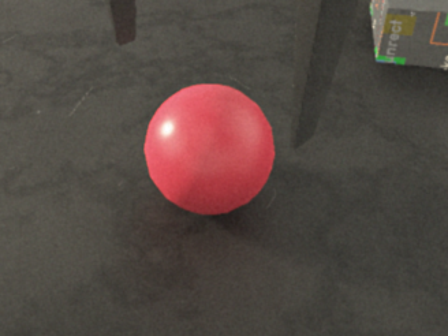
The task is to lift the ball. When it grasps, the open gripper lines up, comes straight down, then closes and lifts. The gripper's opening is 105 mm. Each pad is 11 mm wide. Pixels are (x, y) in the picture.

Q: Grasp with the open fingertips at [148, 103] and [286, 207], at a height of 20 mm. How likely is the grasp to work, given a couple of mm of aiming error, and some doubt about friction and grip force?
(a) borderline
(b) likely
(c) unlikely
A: b
